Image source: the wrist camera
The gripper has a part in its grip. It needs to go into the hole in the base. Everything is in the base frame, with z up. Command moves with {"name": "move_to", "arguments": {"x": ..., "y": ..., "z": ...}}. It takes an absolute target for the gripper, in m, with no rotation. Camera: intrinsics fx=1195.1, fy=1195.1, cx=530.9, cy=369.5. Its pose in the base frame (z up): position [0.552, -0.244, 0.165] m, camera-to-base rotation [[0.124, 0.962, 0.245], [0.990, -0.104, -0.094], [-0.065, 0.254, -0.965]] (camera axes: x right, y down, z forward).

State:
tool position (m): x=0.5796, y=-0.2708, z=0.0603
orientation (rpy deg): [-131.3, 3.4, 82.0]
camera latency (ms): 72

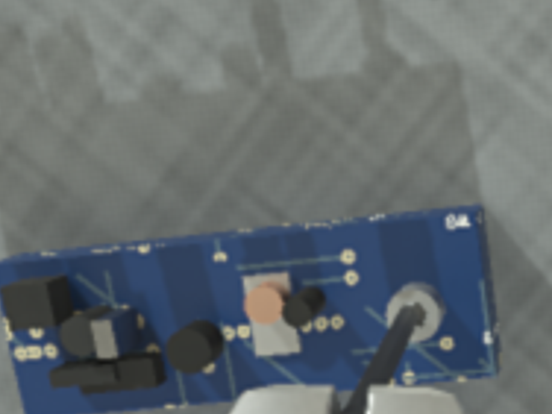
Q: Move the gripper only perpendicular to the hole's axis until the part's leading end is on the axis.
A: {"name": "move_to", "arguments": {"x": 0.5797, "y": -0.2703, "z": 0.0603}}
